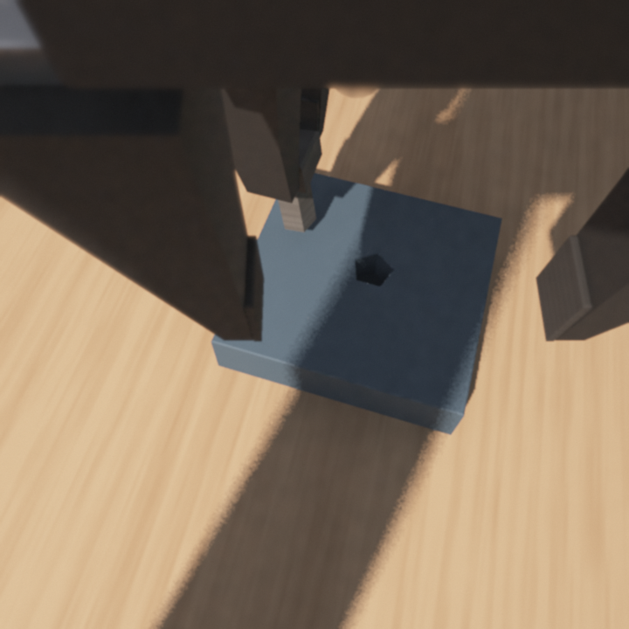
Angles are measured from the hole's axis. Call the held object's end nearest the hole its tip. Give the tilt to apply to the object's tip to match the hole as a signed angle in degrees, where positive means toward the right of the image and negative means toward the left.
-7°

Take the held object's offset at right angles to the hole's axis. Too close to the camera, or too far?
Too far.

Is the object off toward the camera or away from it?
away

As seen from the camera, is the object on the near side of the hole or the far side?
far

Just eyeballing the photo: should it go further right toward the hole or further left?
It should go further right.
